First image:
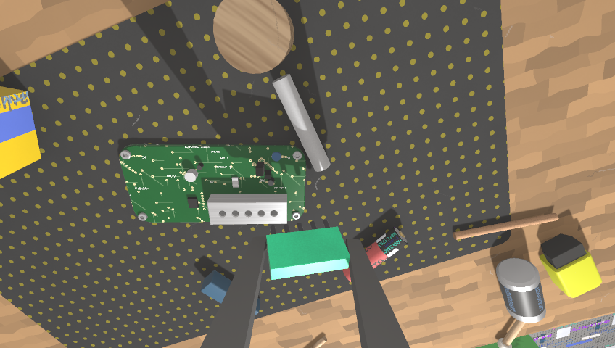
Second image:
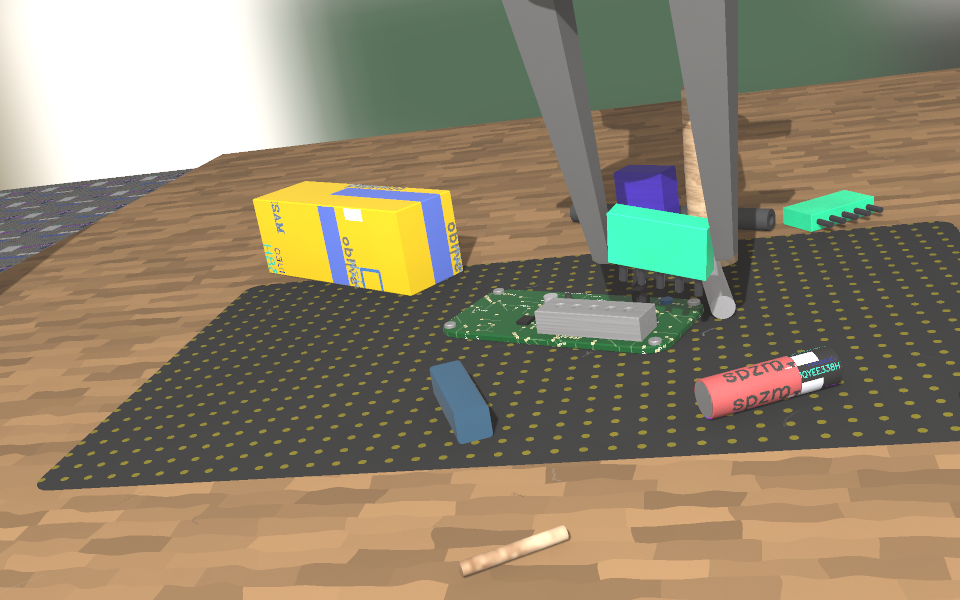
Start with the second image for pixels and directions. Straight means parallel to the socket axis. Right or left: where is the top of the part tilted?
right

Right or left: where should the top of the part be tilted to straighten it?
left

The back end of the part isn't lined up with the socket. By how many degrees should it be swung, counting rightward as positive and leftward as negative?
-4.3°

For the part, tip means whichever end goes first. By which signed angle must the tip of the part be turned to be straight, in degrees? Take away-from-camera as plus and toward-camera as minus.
-11.4°

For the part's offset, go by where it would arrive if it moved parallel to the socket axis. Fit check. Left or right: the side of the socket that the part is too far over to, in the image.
Right

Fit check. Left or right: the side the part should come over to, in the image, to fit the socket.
Left

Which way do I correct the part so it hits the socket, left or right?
left

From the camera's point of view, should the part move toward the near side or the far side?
Toward the far side.
